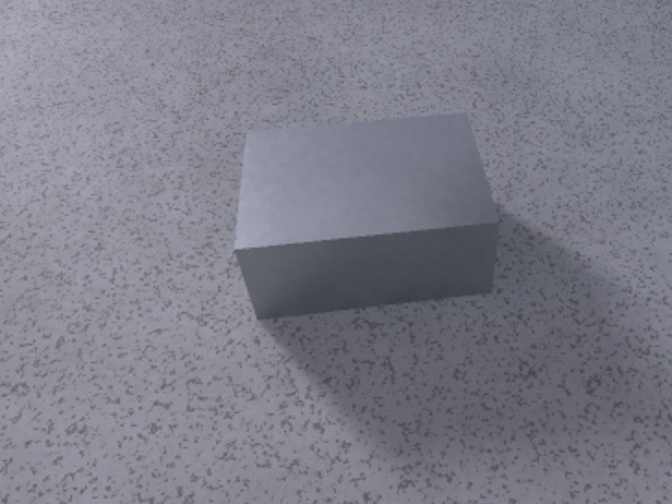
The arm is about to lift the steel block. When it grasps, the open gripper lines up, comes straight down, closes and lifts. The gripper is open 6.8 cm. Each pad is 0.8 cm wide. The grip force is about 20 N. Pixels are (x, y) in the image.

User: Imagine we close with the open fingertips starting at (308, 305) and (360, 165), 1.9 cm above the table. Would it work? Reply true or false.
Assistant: false
